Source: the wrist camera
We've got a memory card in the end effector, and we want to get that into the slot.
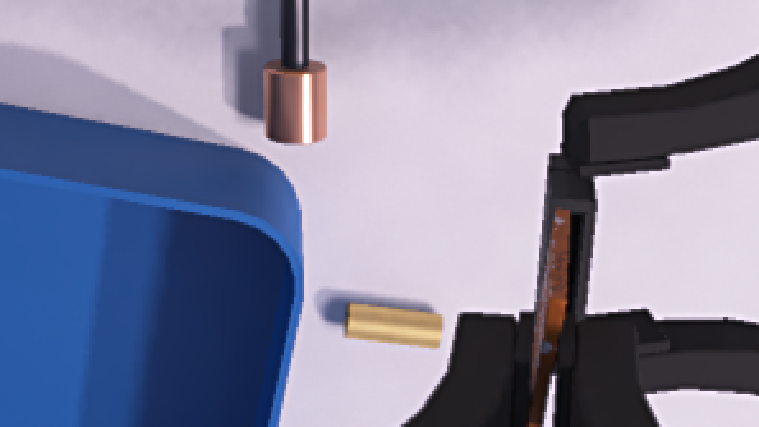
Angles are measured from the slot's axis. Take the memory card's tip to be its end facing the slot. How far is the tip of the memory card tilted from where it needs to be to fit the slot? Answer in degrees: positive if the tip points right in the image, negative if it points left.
+2°
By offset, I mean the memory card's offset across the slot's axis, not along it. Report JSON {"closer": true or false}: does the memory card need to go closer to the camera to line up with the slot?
{"closer": false}
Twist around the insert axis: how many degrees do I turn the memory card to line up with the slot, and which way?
4°, counterclockwise
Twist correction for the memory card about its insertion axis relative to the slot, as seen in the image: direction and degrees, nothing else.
counterclockwise 4°
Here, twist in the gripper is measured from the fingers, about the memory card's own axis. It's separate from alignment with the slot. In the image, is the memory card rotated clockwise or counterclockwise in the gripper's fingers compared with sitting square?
clockwise
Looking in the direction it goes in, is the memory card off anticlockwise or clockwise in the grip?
clockwise
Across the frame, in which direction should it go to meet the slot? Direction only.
right
